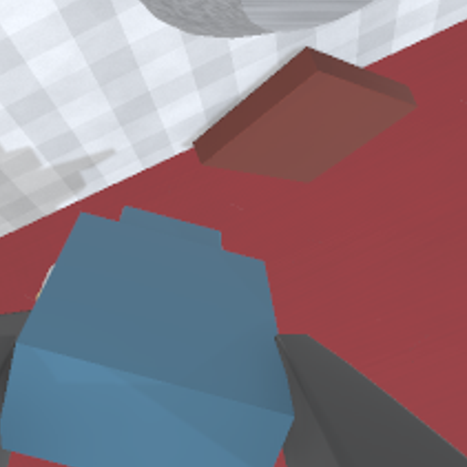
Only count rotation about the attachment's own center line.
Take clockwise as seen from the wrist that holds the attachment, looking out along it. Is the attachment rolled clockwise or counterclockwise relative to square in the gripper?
Clockwise
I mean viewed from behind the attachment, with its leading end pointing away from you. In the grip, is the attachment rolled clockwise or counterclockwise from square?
Clockwise
